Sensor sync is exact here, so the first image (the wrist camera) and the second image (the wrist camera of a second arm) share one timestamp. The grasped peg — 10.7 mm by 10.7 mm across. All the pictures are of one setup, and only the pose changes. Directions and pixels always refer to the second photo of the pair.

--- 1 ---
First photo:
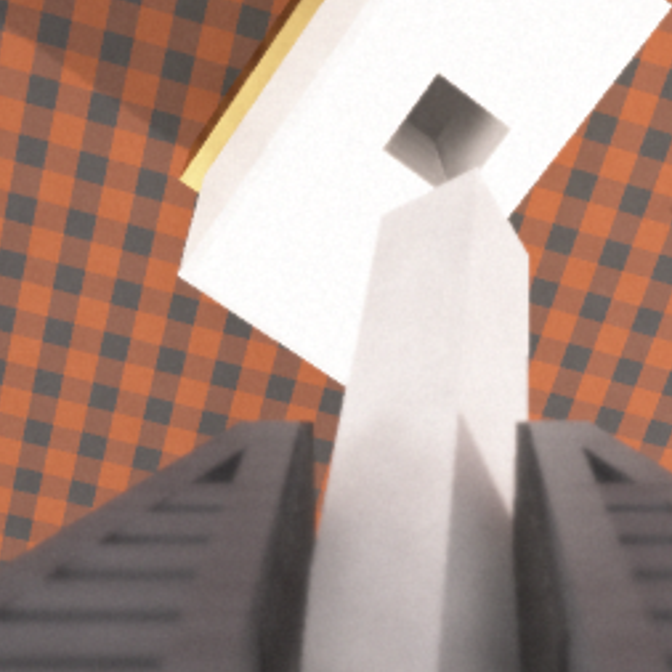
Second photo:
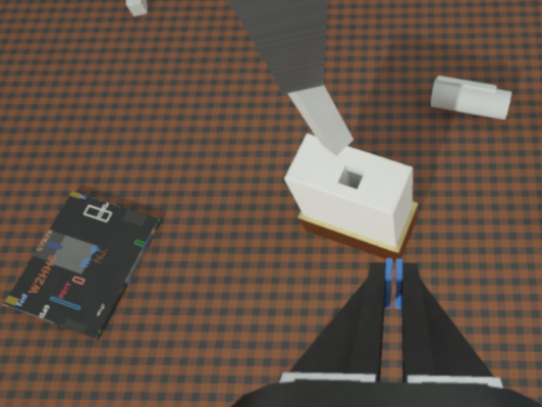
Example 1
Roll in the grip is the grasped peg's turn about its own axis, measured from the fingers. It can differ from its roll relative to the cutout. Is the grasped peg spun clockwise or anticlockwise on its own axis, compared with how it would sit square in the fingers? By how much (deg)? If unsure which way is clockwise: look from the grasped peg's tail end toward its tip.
30 degrees anticlockwise

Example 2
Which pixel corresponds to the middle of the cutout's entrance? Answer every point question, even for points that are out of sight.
[351, 177]

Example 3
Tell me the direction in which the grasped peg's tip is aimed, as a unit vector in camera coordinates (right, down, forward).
[0.24, 0.40, 0.88]

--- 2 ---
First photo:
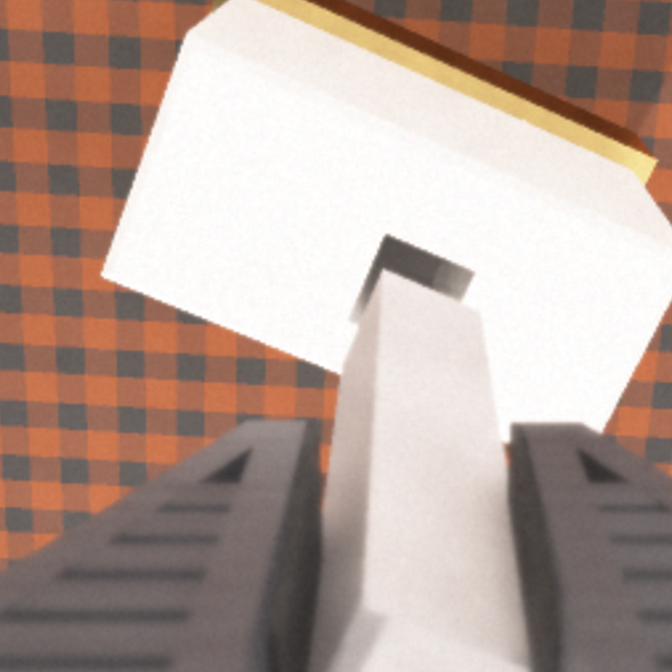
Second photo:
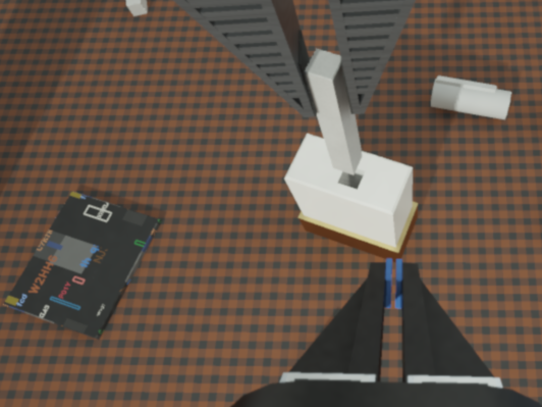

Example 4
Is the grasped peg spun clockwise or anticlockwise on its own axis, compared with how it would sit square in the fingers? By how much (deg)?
24 degrees clockwise

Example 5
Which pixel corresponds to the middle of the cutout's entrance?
[351, 177]

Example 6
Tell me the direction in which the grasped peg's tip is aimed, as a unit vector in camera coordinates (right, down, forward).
[0.03, 0.34, 0.94]

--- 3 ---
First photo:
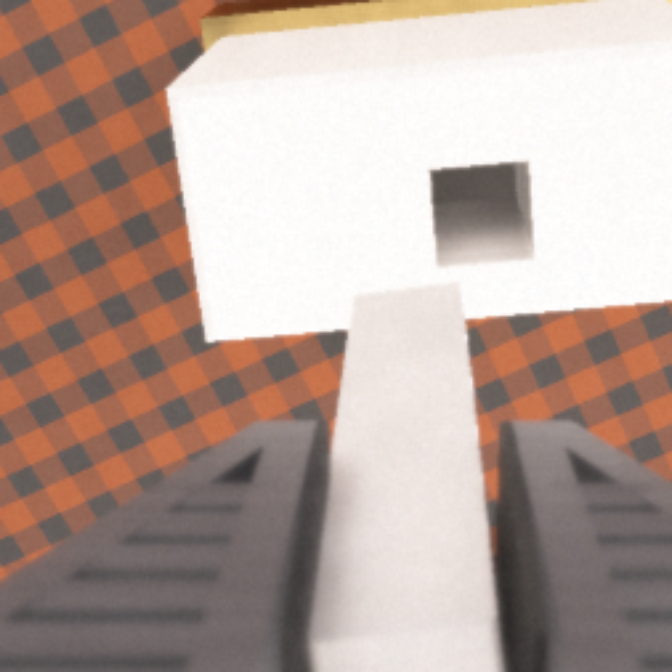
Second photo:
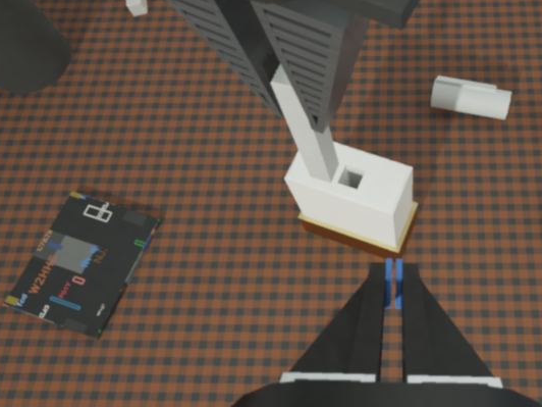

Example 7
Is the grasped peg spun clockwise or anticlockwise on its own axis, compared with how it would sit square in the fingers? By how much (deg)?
8 degrees anticlockwise

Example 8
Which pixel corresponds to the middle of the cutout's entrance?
[351, 177]

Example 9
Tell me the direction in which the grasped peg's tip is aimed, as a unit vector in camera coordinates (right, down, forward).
[0.03, 0.34, 0.94]

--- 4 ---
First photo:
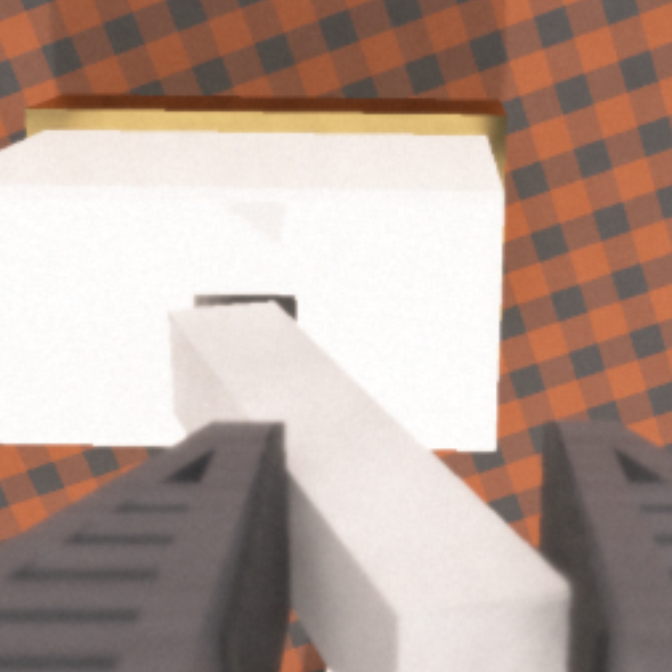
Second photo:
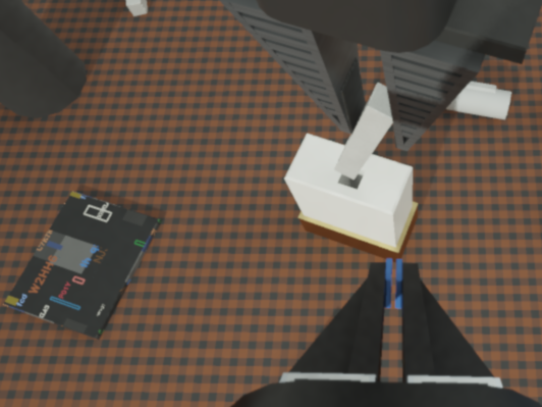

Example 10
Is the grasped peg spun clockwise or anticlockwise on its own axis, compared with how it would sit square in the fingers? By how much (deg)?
1 degree clockwise

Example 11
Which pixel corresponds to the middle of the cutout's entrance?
[351, 177]

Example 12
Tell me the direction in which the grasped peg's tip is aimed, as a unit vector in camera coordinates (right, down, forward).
[-0.29, 0.19, 0.94]
